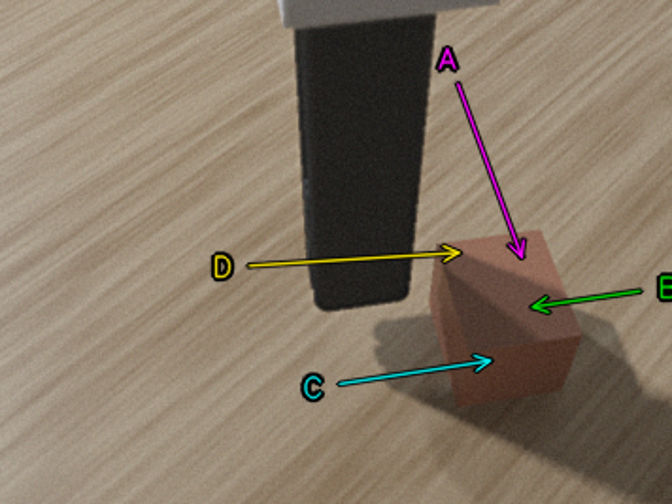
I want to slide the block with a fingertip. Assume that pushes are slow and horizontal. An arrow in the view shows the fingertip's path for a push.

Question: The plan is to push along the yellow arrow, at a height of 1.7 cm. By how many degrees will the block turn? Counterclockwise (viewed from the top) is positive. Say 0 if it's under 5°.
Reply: -35
